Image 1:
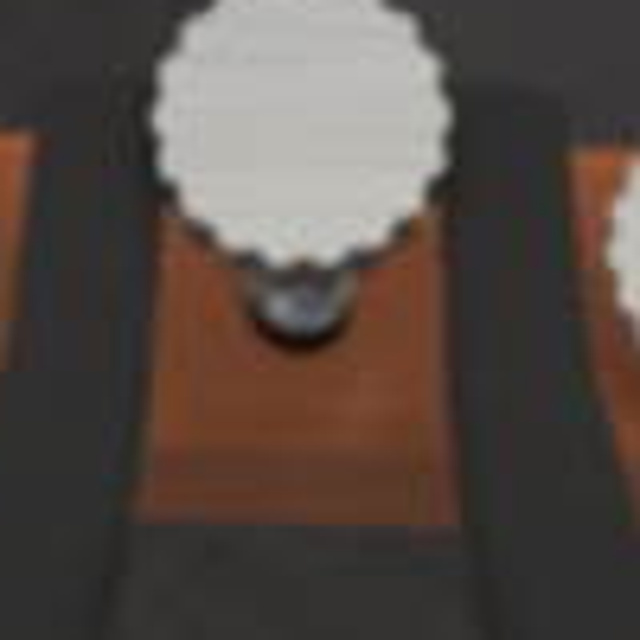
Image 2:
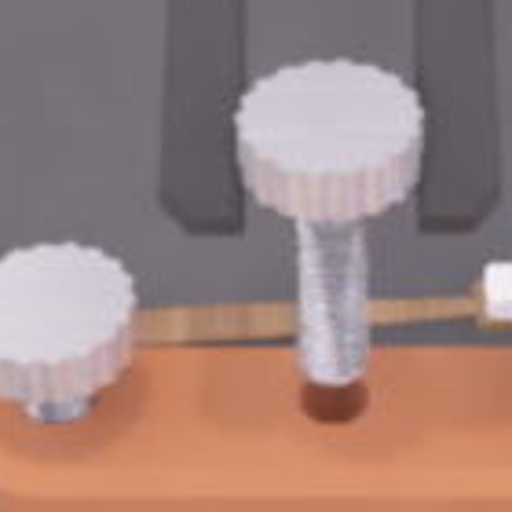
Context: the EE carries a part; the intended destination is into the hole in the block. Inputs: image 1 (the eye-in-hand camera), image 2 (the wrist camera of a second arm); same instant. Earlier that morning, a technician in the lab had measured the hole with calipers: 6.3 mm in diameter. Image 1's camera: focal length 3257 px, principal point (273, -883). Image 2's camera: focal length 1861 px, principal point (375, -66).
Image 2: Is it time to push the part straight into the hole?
Yes. It's lined up and straight, so guide it straight in.
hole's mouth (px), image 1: (299, 299)
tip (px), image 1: (299, 276)
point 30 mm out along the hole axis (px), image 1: (301, 120)
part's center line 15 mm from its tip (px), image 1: (300, 189)
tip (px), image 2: (333, 360)
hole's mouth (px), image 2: (334, 397)
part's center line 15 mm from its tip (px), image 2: (331, 225)
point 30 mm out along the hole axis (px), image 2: (329, 120)
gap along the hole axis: 4.4 mm
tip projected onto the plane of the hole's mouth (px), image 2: (334, 397)
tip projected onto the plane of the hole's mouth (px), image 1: (299, 299)
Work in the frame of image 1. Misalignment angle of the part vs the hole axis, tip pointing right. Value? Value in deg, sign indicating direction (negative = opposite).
0
